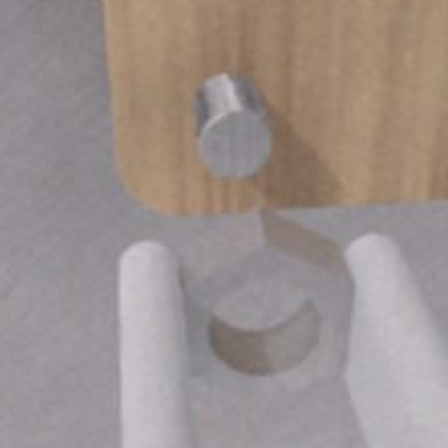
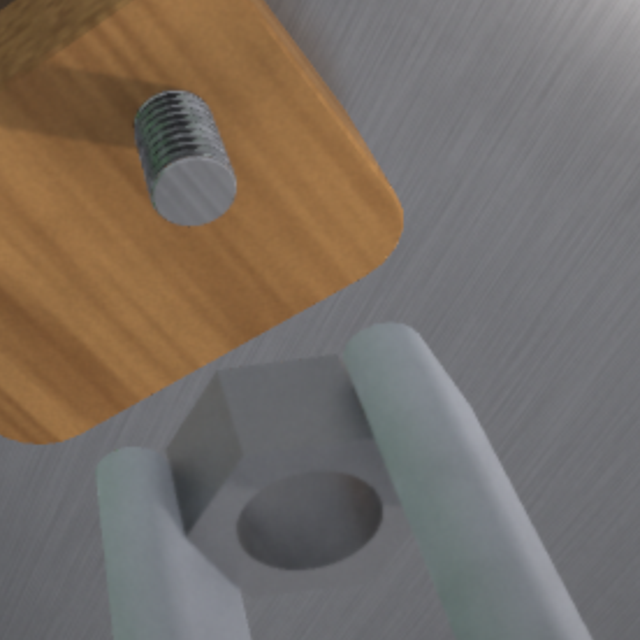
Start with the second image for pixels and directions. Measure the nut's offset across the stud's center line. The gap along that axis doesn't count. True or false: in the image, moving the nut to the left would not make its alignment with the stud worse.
True

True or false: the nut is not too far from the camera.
True
